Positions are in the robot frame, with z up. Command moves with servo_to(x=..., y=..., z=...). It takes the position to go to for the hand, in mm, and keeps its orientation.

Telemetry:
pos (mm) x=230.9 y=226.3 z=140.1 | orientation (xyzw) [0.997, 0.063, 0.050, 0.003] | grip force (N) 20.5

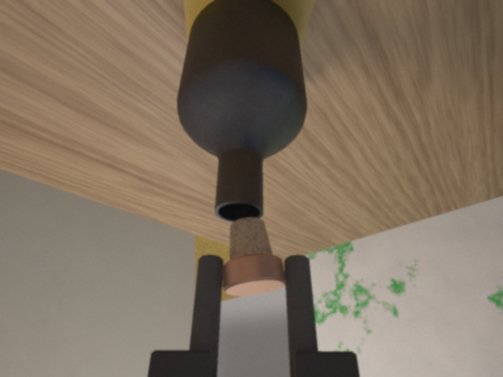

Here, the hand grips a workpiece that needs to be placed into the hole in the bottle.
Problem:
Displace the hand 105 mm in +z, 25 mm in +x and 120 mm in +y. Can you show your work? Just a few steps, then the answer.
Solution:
Now at x=230.9 y=226.3 z=140.1
Move by x=25.0 y=120.0 z=105.0
x: 230.9 + 25.0 = 255.9
y: 226.3 + 120.0 = 346.3
z: 140.1 + 105.0 = 245.1
Answer: servo_to(x=255.9, y=346.3, z=245.1)

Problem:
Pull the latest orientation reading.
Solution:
[0.997, 0.063, 0.050, 0.003]
